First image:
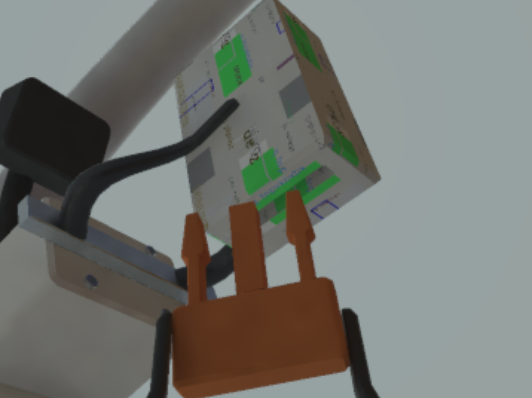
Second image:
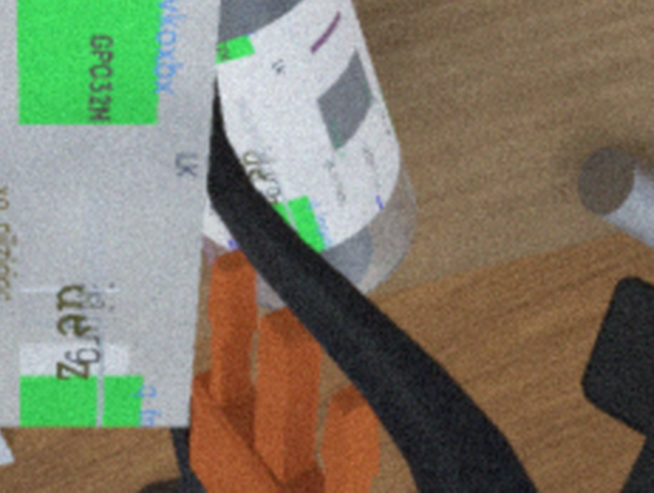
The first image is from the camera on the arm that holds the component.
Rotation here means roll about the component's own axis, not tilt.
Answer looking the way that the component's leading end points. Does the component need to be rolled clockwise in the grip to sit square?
Yes
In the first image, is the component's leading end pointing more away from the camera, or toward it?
Away
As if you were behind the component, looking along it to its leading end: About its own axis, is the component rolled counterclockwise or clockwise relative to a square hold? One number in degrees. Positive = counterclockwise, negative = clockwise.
14
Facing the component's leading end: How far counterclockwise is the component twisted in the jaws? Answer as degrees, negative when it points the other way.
-14
